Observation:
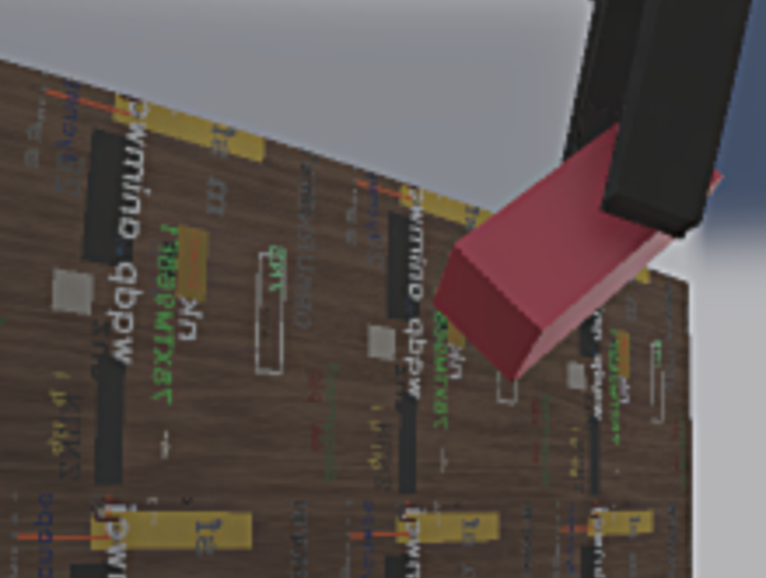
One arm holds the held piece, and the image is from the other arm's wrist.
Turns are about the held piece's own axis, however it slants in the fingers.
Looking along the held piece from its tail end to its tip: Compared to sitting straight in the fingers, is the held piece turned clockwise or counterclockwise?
clockwise
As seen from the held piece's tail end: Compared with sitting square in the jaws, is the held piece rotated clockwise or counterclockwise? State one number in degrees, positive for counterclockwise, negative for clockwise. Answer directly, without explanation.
-14
